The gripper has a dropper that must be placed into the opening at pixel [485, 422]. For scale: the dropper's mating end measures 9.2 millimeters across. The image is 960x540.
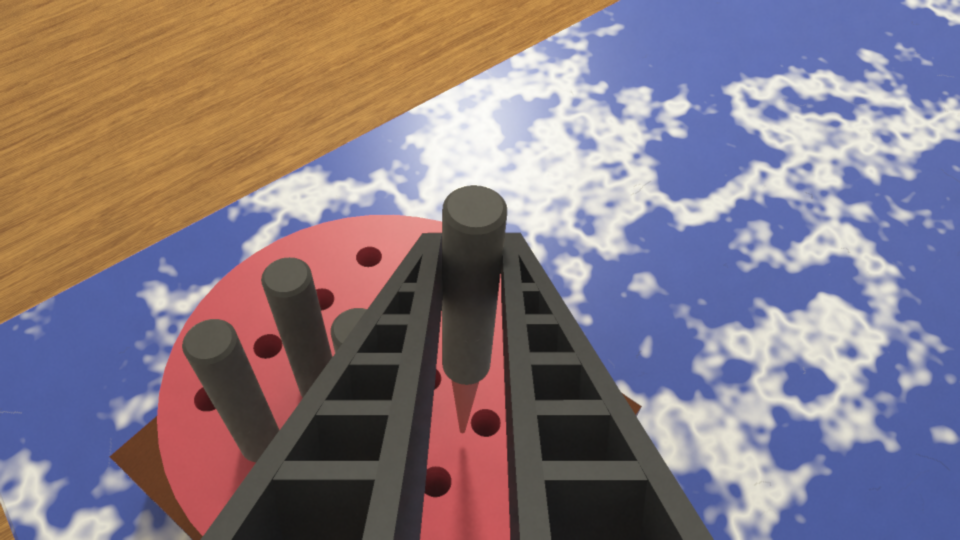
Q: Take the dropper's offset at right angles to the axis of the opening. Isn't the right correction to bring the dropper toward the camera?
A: No
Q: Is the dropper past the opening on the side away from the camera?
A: No
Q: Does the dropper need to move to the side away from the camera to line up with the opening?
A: Yes
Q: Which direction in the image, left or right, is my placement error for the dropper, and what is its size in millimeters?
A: Left, 7.1 mm
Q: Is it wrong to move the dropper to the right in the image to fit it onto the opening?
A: No
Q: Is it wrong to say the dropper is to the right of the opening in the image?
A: Yes
